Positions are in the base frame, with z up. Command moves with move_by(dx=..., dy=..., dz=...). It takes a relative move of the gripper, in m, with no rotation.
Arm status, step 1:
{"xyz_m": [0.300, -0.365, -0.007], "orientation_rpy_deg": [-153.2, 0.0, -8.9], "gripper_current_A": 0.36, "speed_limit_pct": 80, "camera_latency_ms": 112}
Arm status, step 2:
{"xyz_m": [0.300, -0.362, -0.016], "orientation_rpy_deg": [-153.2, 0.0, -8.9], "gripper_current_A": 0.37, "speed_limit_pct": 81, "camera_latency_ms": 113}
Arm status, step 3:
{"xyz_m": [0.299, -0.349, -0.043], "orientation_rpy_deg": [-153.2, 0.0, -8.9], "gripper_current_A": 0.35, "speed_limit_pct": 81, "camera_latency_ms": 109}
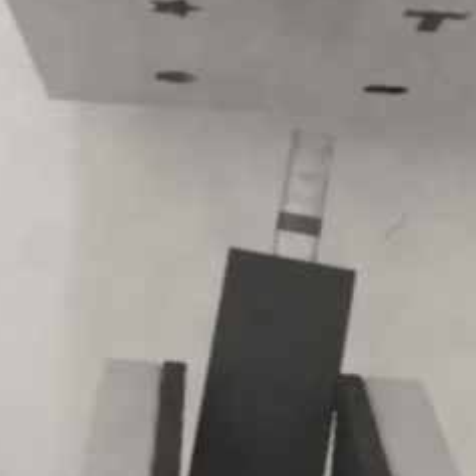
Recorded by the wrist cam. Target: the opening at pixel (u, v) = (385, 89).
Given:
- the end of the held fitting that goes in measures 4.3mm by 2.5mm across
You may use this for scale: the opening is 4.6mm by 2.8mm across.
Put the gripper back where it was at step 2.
move_by(dx=0.001, dy=-0.013, dz=0.027)
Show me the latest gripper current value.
0.35 A
